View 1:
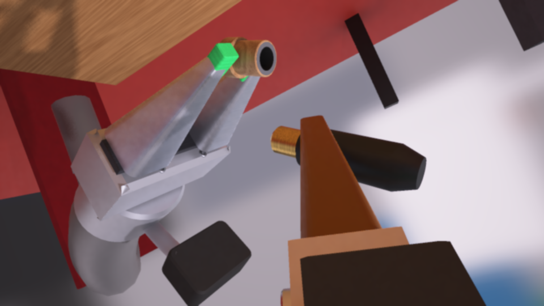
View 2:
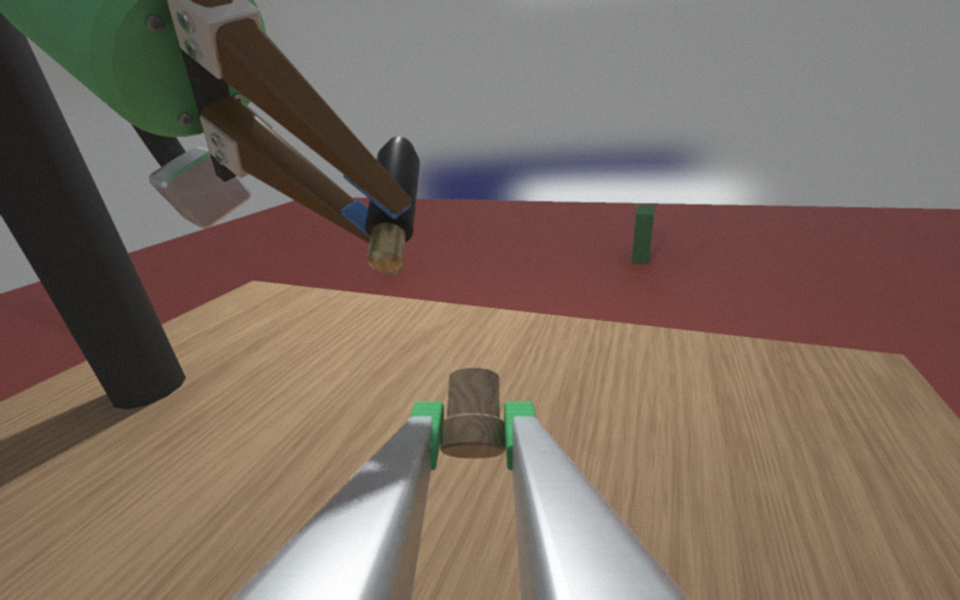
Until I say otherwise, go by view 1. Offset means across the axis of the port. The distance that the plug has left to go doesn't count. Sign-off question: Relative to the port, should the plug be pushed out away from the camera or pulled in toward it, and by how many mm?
Out away from the camera, 20.9 mm

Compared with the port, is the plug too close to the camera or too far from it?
Too close

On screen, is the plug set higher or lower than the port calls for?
lower

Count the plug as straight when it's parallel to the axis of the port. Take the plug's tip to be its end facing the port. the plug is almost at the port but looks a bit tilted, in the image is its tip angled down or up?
its tip is angled up.
